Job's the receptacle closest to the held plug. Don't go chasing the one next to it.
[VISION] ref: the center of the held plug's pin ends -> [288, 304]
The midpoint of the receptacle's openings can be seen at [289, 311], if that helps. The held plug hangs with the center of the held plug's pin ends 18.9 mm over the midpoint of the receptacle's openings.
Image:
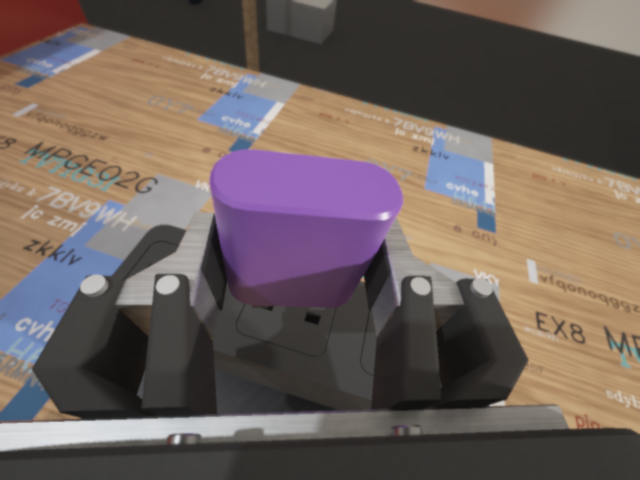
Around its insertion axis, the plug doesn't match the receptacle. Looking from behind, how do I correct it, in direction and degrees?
Clockwise by 17°
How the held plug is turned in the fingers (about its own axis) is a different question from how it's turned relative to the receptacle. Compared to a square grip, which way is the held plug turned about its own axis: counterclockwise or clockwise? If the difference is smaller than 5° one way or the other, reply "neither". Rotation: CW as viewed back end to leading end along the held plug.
neither
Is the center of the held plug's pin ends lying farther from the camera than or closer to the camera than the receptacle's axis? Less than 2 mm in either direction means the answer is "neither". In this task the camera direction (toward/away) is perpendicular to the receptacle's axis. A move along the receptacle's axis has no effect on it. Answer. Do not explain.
Closer
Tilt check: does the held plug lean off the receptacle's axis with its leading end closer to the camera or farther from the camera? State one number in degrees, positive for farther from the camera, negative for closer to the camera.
1
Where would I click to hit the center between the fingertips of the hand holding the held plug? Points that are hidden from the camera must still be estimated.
[298, 239]
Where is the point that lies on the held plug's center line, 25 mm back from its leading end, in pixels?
[294, 273]
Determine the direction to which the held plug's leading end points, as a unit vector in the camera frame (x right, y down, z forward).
[-0.16, 0.57, 0.81]
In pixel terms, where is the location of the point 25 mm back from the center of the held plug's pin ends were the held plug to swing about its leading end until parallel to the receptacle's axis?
[290, 272]
